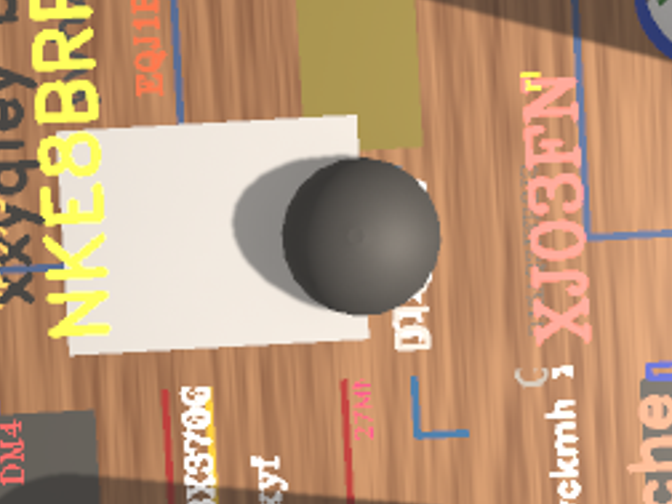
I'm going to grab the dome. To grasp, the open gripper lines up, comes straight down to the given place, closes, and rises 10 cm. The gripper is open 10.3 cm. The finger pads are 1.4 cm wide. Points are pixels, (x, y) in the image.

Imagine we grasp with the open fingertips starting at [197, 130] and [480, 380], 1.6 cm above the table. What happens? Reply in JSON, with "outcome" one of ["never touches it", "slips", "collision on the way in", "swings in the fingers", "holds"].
{"outcome": "slips"}
